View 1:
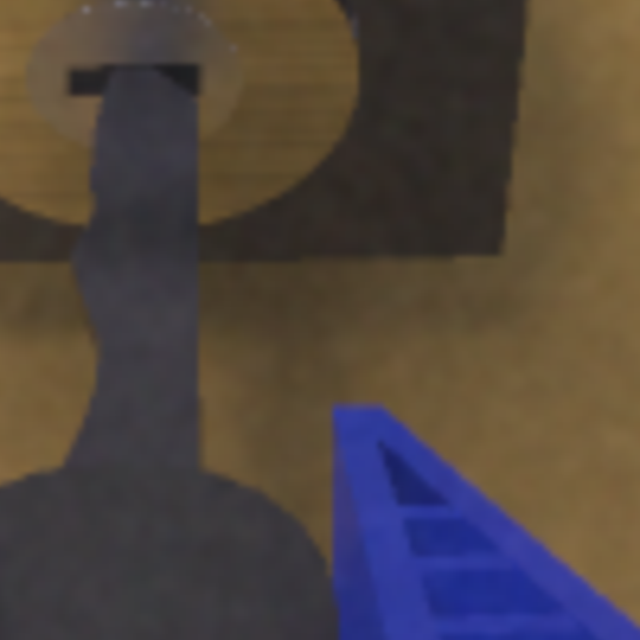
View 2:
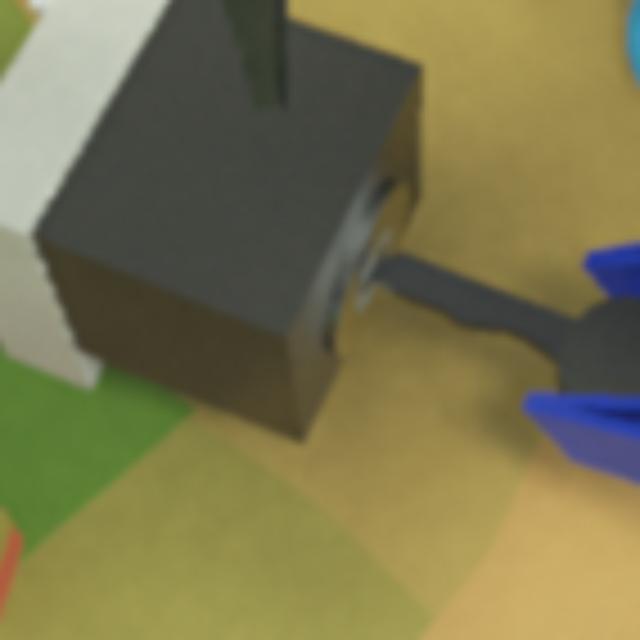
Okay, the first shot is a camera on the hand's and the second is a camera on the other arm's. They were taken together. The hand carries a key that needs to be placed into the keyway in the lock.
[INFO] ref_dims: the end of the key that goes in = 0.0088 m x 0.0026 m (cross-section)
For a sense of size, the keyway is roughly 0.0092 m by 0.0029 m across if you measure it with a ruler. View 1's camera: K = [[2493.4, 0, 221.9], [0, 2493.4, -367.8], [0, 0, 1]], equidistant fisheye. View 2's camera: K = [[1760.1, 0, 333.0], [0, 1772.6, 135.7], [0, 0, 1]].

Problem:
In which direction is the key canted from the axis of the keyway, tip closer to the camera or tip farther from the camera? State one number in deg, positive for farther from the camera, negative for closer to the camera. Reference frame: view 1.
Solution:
0
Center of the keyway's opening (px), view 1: [134, 80]
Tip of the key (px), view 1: [133, 81]
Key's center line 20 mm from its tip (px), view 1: [128, 304]
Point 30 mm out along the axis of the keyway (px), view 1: [126, 427]
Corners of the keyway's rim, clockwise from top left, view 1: [66, 65], [201, 64], [201, 94], [67, 95]
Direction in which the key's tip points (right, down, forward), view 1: [-0.01, -0.56, 0.83]
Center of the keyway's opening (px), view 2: [373, 269]
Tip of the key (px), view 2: [374, 269]
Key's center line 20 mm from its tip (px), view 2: [485, 313]
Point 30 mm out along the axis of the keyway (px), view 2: [542, 334]
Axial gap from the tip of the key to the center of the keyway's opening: 0 mm
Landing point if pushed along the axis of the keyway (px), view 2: [373, 269]
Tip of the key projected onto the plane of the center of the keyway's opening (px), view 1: [134, 80]
